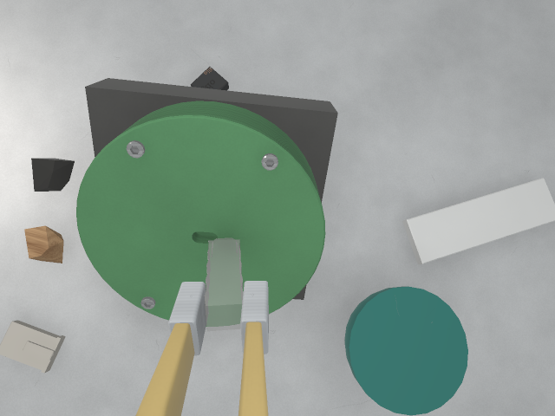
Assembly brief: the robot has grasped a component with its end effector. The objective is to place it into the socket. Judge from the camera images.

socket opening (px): [204, 237]
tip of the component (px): [224, 243]
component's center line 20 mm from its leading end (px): [224, 270]
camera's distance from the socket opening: 17.0 cm
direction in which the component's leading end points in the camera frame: [-0.13, -0.47, 0.87]
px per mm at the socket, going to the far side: 1.8
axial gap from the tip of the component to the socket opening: 1 mm
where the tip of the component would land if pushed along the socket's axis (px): [224, 241]
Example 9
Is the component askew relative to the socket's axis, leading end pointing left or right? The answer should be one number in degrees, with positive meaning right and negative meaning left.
-6
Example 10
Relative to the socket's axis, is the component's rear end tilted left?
no
